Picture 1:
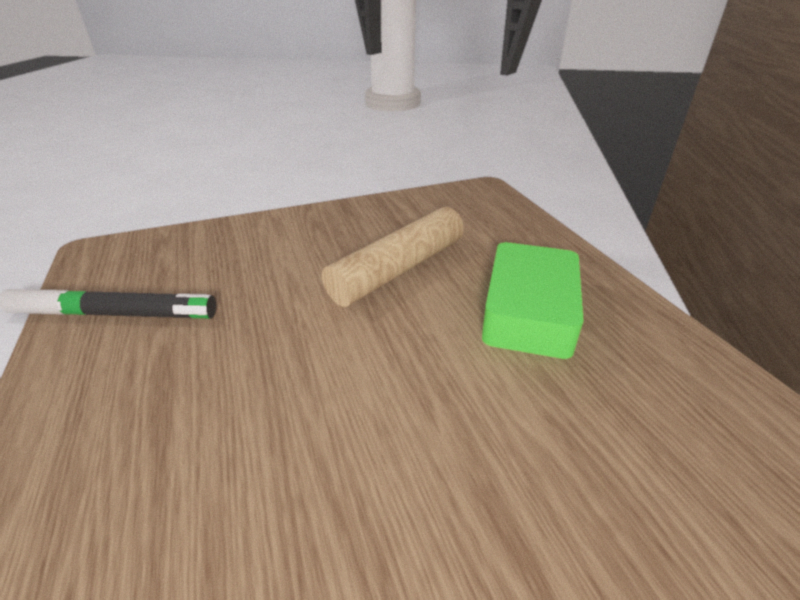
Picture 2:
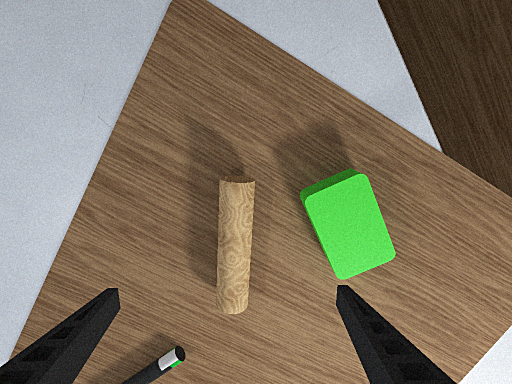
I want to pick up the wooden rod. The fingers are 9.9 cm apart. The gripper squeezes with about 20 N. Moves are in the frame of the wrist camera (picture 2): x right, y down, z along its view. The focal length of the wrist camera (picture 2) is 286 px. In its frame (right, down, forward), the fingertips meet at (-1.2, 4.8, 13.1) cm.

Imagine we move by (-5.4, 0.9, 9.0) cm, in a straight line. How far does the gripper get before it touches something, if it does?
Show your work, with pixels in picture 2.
Path of the gripper's tip: (228, 296) to (169, 265)
Height above the table: 14.0 cm to 5.4 cm
Nothing is in the way.
Answer: All the way

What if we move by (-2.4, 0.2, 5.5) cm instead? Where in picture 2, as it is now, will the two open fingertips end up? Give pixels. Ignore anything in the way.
(123, 269) and (276, 267)

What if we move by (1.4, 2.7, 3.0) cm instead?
(170, 326) and (346, 323)

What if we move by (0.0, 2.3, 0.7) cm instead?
(125, 342) and (332, 338)

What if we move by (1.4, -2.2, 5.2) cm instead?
(180, 233) and (334, 231)

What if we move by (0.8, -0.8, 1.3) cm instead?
(147, 272) and (344, 270)

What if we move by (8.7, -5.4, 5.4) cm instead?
(294, 183) and (446, 182)

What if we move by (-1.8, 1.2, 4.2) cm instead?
(123, 292) and (288, 290)
